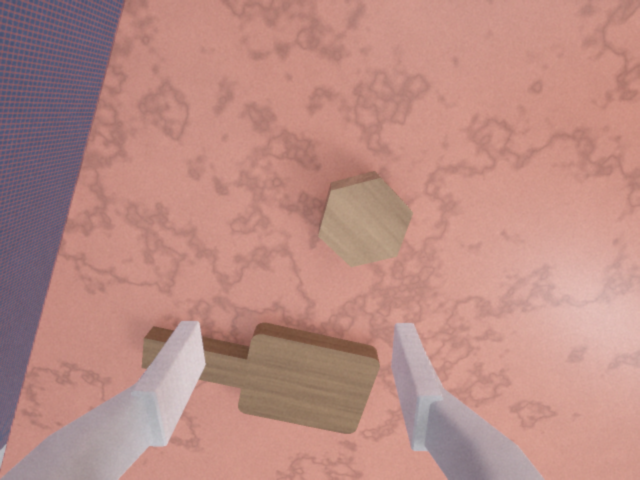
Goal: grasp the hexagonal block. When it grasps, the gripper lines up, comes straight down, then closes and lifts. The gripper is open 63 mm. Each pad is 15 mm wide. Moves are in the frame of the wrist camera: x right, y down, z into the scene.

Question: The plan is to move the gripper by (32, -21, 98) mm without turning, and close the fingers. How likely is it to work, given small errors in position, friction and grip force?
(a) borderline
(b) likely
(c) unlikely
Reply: a

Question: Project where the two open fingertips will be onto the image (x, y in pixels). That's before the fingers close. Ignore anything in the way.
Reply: (308, 262) and (411, 263)

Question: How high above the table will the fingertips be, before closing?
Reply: 13 mm
